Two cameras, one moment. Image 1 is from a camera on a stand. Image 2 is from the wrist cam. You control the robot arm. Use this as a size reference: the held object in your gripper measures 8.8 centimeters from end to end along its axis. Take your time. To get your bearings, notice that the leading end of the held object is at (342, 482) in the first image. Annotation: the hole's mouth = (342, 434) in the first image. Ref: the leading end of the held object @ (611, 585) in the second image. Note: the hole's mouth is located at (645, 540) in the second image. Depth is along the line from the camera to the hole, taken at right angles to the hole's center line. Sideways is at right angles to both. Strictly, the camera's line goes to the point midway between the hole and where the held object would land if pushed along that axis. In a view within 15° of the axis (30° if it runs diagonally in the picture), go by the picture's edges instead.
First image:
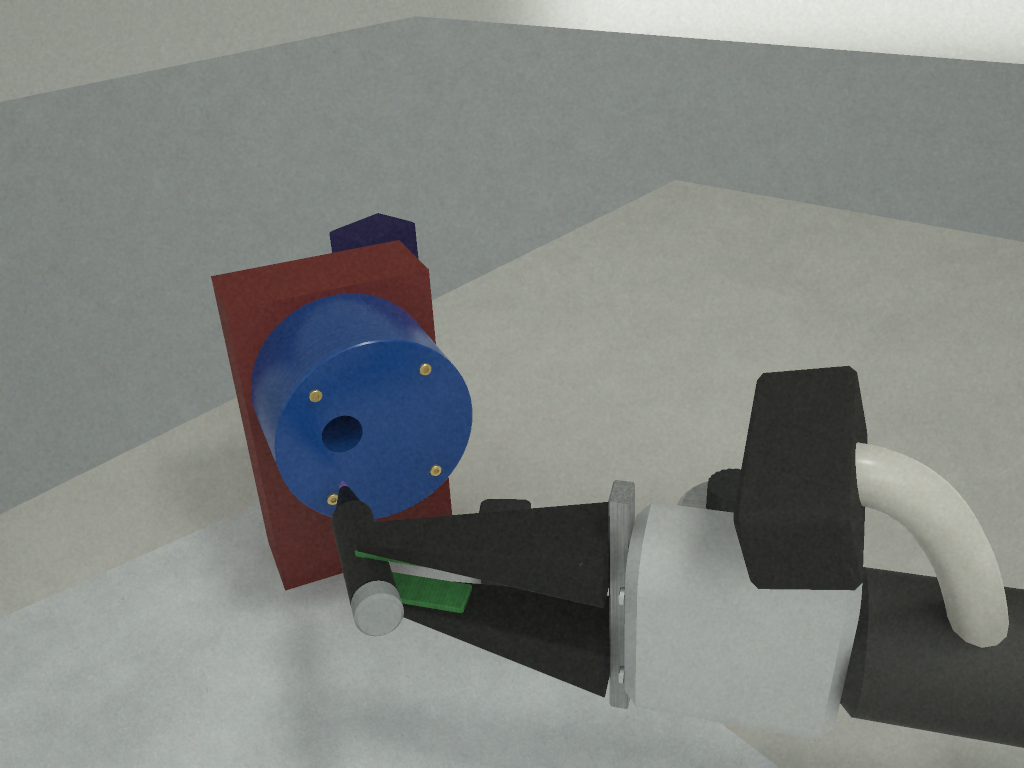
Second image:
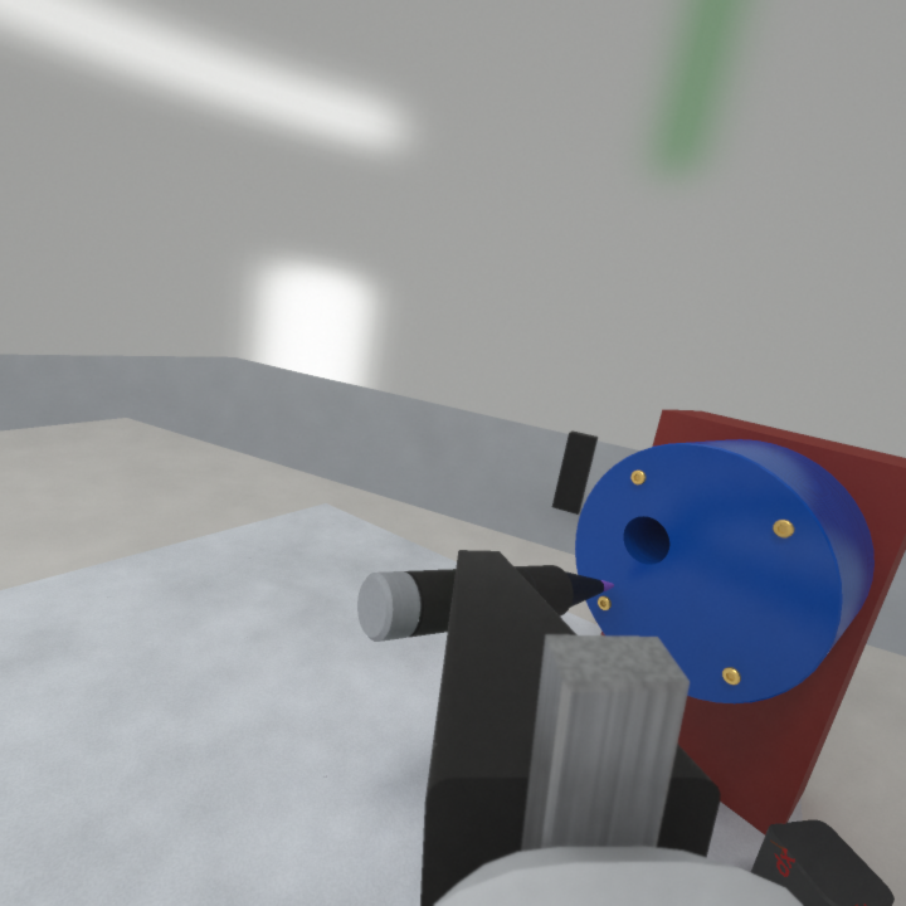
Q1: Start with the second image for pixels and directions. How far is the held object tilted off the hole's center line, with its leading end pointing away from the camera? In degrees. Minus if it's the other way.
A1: -0.2
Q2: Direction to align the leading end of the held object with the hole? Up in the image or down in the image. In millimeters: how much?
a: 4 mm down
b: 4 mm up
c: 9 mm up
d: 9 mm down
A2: c
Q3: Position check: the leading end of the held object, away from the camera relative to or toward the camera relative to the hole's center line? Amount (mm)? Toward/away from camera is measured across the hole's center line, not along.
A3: 14 mm away
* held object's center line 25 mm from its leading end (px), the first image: (351, 514)
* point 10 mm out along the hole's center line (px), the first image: (349, 447)
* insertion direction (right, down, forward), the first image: [-0.40, -0.43, 0.81]
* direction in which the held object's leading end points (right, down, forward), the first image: [-0.28, -0.35, 0.89]
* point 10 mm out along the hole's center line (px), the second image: (630, 545)
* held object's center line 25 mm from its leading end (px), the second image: (561, 589)
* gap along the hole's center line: 6 mm
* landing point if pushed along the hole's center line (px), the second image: (621, 581)
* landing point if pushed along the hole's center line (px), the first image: (337, 474)
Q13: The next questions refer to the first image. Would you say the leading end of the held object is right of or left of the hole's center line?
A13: left
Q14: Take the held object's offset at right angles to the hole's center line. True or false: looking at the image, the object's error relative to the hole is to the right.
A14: False
